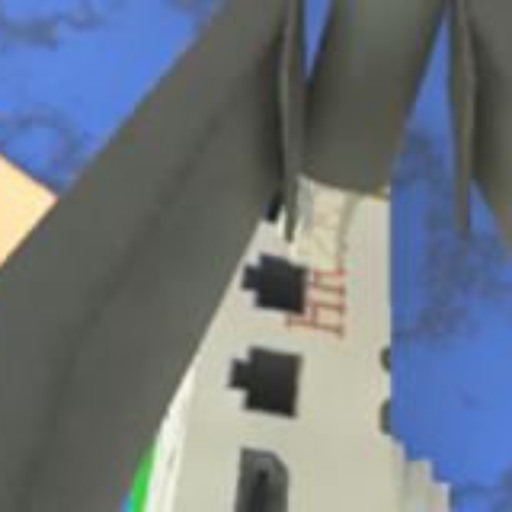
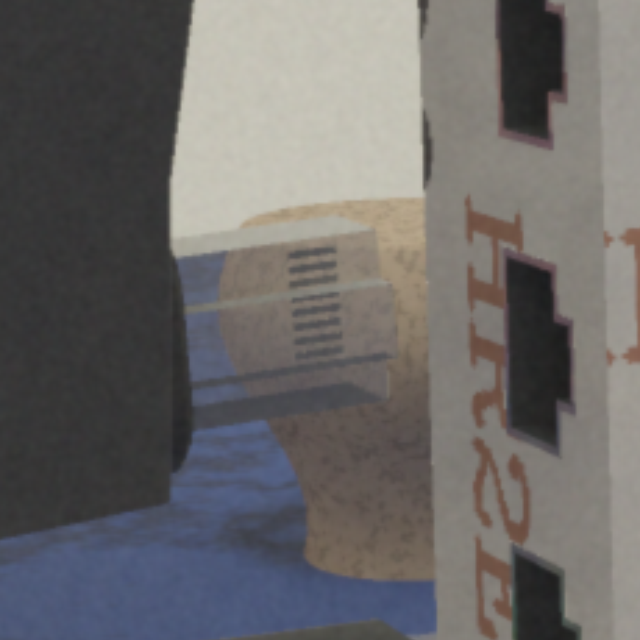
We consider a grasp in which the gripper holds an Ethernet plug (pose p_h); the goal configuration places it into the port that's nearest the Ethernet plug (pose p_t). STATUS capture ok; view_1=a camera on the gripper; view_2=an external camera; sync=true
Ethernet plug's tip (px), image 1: (313, 245)
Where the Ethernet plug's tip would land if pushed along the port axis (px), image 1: (296, 303)

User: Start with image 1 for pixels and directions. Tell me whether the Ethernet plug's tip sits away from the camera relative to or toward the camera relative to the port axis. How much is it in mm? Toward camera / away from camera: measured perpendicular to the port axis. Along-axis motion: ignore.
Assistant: Toward, 3.4 mm

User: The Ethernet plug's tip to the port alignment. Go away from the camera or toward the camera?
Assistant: Away
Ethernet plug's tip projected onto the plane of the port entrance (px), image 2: (514, 290)
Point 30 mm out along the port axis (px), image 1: (329, 120)
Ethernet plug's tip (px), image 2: (365, 306)

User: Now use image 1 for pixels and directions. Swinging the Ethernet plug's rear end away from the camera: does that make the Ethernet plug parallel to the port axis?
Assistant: No

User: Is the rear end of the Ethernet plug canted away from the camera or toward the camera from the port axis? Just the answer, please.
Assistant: Away

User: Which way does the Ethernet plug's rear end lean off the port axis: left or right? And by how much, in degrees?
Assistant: Right, 0.5°
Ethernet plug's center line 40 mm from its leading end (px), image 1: (387, 3)
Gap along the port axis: 11.0 mm
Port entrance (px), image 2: (531, 350)
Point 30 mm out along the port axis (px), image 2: (112, 397)
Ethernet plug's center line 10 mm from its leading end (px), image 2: (225, 327)
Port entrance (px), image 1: (282, 284)
